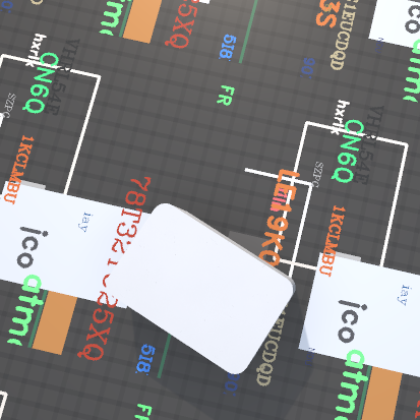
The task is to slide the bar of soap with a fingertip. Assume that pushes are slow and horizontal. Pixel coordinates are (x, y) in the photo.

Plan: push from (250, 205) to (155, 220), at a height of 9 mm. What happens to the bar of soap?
It slides, and turns counterclockwise by about 20° (seen from above).
